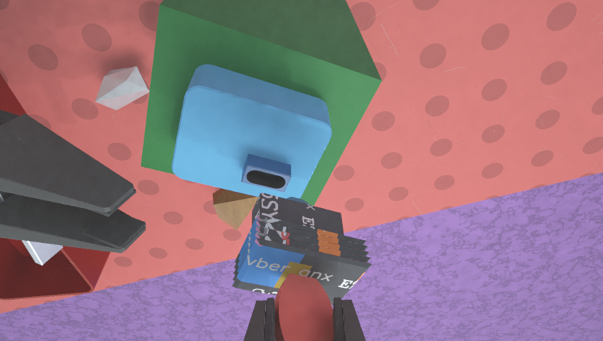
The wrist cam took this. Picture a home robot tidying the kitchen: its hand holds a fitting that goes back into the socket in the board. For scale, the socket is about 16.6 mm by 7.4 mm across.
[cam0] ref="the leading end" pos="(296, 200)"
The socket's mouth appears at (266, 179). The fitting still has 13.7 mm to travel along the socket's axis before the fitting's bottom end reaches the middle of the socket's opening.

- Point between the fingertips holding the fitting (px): (304, 314)
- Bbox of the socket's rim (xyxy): [246, 170, 285, 188]
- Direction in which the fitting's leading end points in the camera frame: [-0.05, -0.64, 0.77]
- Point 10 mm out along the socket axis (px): (265, 196)
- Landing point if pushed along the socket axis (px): (295, 176)
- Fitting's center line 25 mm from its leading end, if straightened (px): (298, 253)
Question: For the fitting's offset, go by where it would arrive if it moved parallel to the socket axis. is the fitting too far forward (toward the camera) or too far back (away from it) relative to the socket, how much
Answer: too far forward, 1.6 mm
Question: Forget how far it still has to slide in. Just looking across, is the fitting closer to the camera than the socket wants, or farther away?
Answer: closer
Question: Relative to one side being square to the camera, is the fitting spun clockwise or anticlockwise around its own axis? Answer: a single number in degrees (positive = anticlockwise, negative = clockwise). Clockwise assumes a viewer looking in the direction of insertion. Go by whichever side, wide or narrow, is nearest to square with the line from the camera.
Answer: -24.7
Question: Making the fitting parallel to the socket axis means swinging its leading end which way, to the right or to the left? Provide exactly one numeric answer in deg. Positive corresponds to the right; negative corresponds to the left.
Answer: 0.9
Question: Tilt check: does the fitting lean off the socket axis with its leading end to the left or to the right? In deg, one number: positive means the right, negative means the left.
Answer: -0.9
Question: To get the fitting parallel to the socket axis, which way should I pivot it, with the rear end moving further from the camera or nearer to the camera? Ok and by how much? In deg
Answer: Further, 0.1°
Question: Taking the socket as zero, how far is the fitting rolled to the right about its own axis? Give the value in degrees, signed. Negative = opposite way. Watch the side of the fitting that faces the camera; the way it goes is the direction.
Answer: 2.5
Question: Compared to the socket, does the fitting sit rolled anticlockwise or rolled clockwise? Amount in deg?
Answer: Clockwise, 2.5°
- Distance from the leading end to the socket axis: 1.22 cm
